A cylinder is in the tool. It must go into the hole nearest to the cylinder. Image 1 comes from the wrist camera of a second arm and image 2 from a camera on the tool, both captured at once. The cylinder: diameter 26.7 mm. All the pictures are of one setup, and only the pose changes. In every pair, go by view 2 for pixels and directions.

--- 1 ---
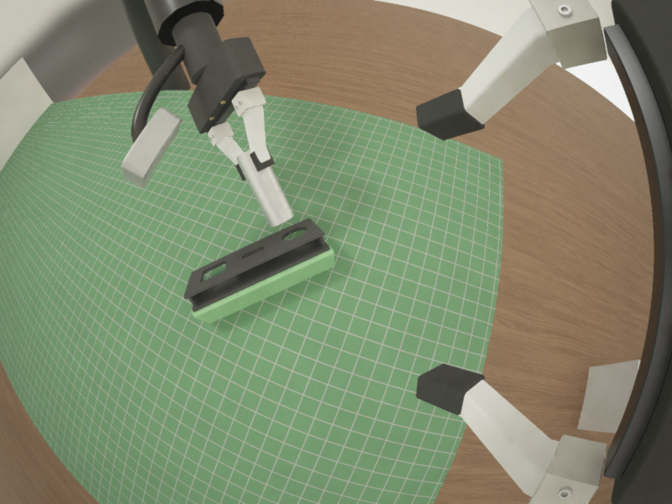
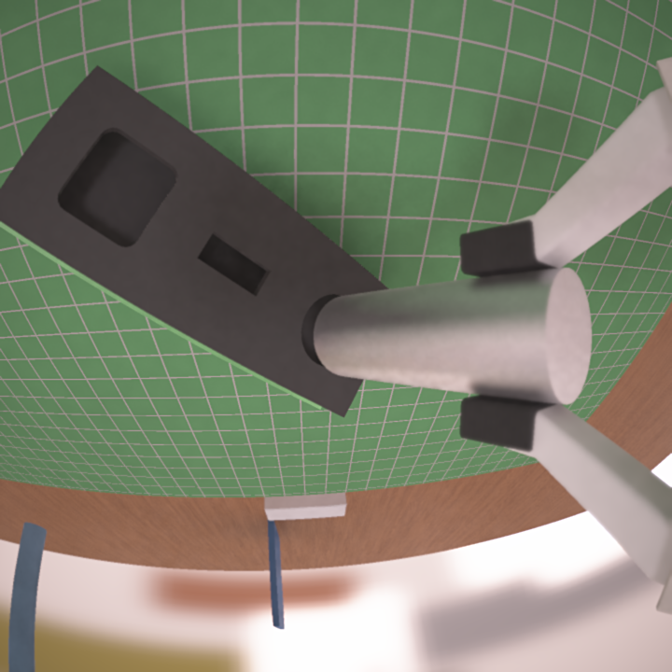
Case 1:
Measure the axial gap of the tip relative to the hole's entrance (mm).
18.3 mm

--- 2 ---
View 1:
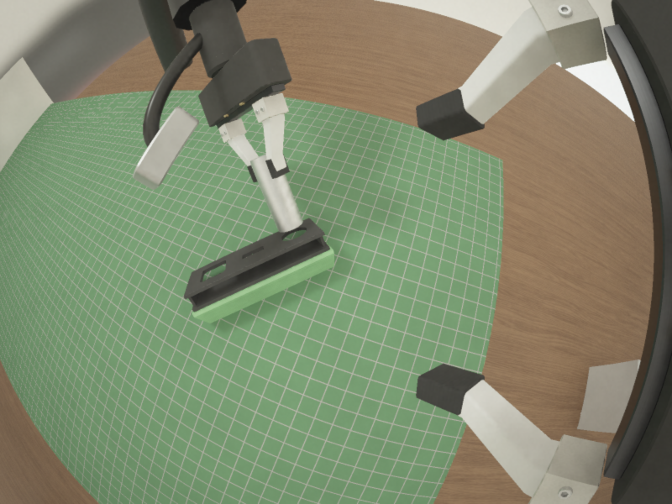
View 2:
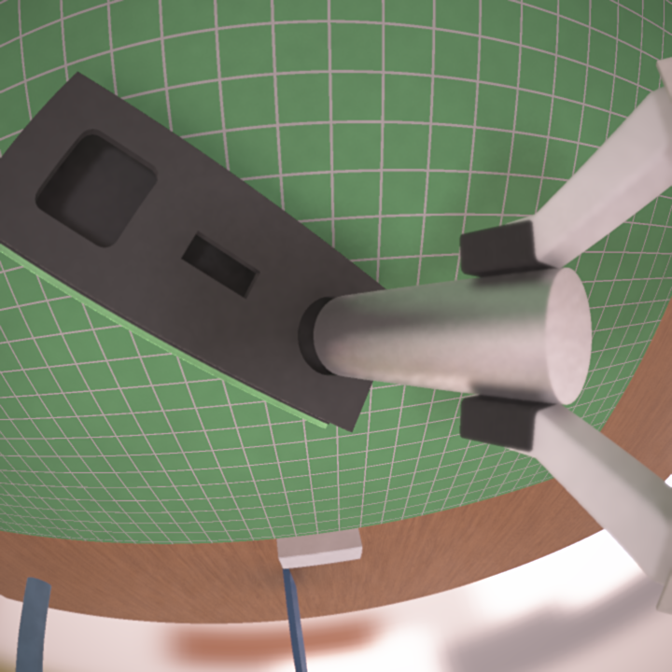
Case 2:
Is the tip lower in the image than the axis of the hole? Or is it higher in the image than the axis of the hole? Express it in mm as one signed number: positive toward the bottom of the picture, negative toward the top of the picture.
0.0
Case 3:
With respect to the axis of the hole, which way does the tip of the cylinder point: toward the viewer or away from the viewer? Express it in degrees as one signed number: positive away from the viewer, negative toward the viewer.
0
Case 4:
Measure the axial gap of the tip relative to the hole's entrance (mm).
9.2 mm

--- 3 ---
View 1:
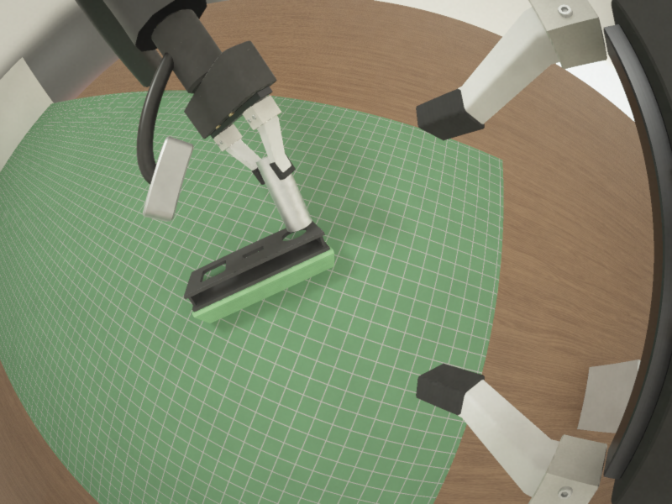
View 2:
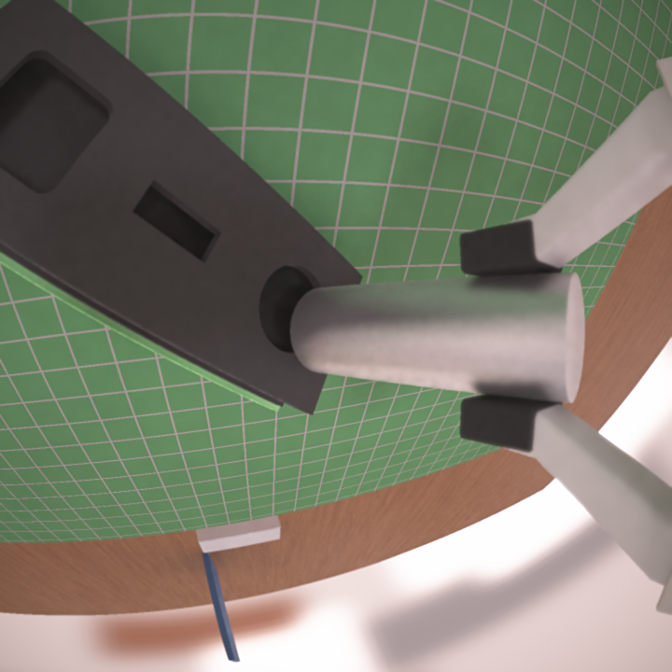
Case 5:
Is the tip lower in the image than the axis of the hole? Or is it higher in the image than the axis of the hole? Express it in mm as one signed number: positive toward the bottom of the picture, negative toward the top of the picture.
6.5
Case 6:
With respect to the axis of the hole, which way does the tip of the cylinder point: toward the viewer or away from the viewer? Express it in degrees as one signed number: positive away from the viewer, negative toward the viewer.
3
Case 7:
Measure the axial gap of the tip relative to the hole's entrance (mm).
6.9 mm
